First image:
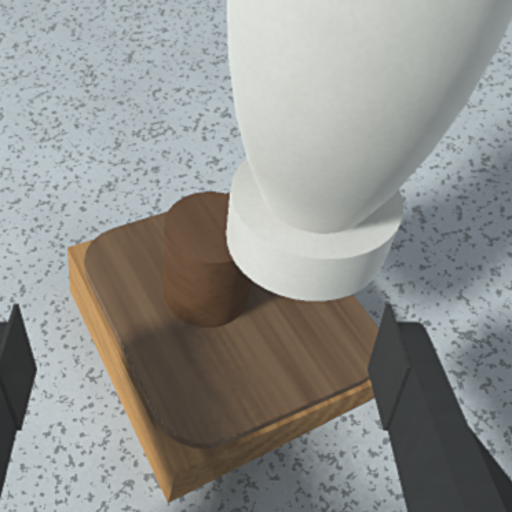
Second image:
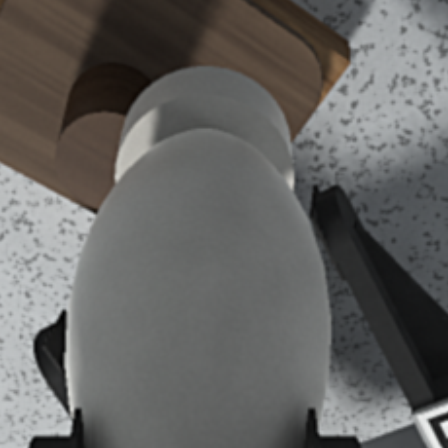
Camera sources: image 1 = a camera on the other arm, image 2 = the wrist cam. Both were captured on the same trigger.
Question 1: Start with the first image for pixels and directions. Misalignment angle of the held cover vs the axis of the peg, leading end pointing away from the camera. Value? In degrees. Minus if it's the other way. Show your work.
If it were straight, the held cover would be seen about 44° from end-on
It's seen about 45° from end-on
Its tail end leans 45 - 44 = 1° away from the camera, so its leading end points toward the camera
Answer: -1

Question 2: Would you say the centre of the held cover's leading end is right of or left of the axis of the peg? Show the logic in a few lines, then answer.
Leading end at (305, 239), peg at (212, 225)
Gap along the axis ≈ 3.3 mm
Pushed straight on, it lands at (302, 250)
Its miss has a component of 92.6 px right
Scale that way ≈ 5.1 px/mm
Offset = 92.6 / 5.1 = 18.2 mm
Answer: right

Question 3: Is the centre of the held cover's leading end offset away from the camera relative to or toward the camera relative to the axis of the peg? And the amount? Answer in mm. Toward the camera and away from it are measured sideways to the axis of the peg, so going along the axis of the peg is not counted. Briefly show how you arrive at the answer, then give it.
The first image: leading end at (305, 239), peg at (212, 225)
The second image: leading end at (205, 151), peg at (107, 163)
Let g be the gap along the axis, d the offset away from the first image's camera, and s the offset to the right in the first image
s ≈ 18.1 mm
In the first image it looks -0.9 mm out along the axis: 0.7 g + 0.71 d - 0.08 s = -0.9
In the second image it looks -5.1 mm out along the axis: 0.46 g - 0.75 d - 0.47 s = -5.1
Solving: g = 3.3 mm, d = -2.5 mm
Answer: toward, 2.5 mm

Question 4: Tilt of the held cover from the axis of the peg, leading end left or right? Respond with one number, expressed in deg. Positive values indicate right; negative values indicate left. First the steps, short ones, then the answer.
Leading end at (305, 239)
30 mm back along its center line: (340, 99)
If it were straight, that would be at (344, 101)
The difference has a component of 4.9 px left
At about 6.76 px/mm, that's 4.9 / 6.76 = 0.7 mm
Its tail end leans asin(0.7 / 30) = 1° that way, so its leading end points right
Answer: 1

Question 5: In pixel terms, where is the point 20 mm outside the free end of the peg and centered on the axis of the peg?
(220, 143)

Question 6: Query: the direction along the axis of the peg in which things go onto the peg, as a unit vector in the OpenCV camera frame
[-0.05, 0.56, 0.83]

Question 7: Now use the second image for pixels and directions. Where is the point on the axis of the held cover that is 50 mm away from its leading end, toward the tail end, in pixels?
(199, 320)

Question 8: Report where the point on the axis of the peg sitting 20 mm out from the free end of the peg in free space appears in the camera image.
(99, 220)

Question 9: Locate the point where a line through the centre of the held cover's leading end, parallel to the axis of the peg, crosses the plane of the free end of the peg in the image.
(205, 142)

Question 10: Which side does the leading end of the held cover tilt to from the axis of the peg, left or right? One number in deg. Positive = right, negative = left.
2
